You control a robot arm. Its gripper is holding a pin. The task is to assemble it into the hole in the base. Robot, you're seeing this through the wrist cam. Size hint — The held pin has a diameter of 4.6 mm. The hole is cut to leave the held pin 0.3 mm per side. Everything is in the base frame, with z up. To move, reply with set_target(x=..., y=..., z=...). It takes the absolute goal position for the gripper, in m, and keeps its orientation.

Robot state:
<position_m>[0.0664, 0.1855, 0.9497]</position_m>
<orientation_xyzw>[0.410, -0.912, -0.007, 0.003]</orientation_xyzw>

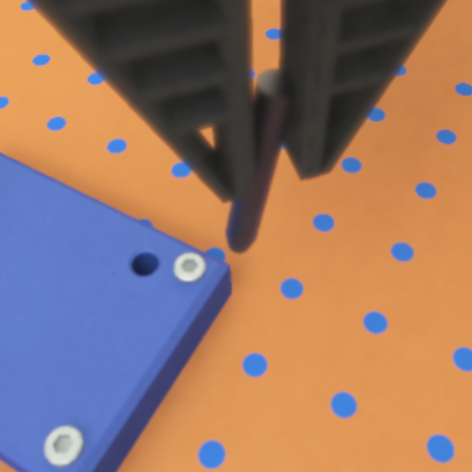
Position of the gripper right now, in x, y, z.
[0.0664, 0.1855, 0.9497]
